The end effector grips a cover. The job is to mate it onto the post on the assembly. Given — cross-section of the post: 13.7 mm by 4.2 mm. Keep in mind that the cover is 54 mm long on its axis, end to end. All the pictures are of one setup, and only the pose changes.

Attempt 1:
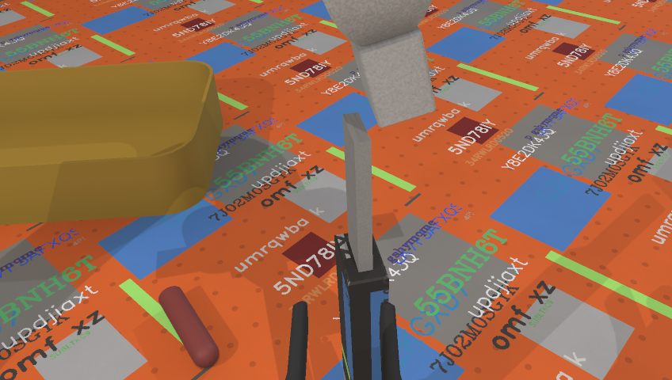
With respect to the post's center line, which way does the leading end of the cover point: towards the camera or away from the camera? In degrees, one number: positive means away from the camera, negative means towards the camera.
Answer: 2.8
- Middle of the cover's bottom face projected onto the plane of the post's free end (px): x=396, y=114

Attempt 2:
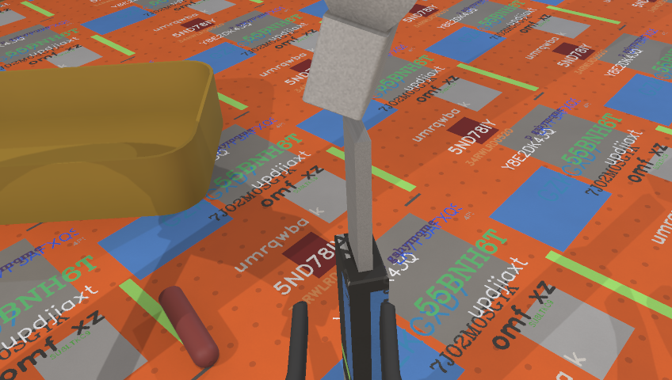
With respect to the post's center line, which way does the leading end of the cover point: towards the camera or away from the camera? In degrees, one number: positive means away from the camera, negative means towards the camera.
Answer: -3.2
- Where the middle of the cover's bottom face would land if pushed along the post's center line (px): x=344, y=128

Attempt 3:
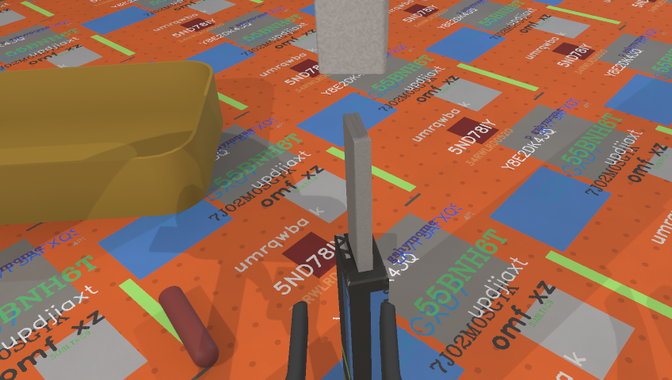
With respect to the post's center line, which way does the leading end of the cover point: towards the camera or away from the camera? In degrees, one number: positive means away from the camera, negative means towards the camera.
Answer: 1.3
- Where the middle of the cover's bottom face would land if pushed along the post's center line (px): x=358, y=131

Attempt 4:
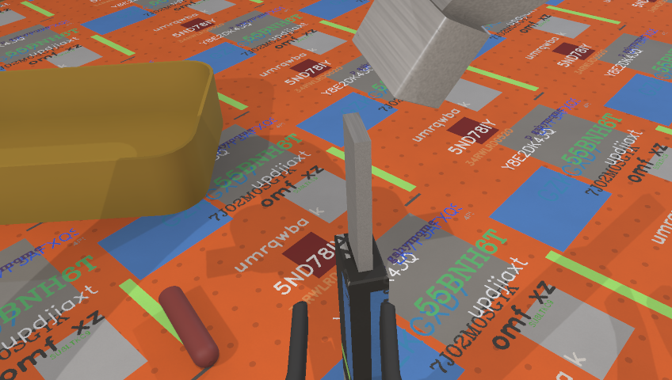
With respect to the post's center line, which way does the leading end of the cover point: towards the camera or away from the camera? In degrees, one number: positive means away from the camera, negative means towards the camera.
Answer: -3.7
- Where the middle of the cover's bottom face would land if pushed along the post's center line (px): x=393, y=126

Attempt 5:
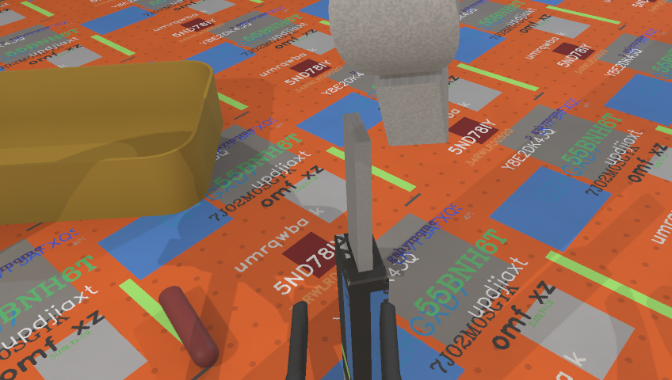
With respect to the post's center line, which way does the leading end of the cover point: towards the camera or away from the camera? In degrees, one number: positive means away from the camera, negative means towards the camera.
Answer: 16.6
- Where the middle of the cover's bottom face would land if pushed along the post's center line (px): x=418, y=122

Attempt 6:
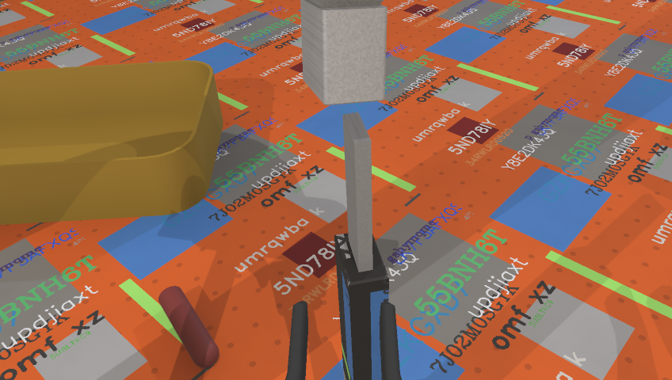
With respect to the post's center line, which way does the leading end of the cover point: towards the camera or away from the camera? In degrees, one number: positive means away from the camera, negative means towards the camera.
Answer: -13.6
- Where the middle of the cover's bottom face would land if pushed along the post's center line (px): x=343, y=129

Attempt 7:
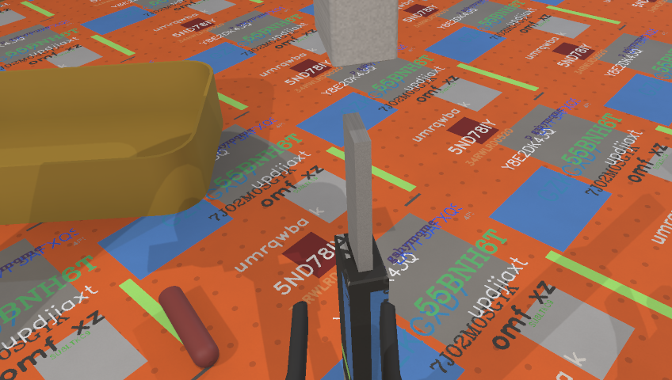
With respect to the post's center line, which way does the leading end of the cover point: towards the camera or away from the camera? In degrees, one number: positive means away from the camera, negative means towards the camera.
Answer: 0.0
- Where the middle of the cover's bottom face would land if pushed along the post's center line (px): x=356, y=127

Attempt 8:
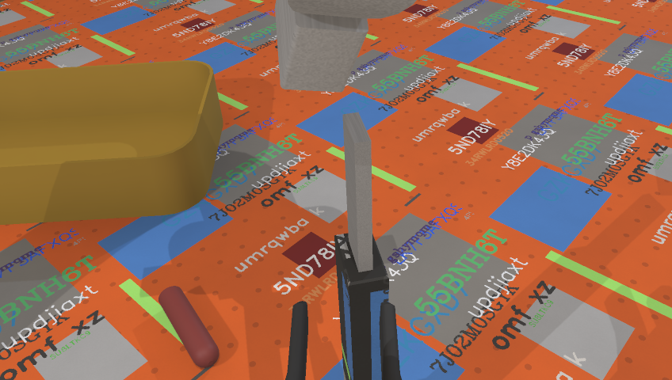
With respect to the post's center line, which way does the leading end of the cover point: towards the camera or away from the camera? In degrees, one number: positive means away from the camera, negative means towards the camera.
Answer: 26.3
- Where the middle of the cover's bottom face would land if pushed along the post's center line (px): x=315, y=131
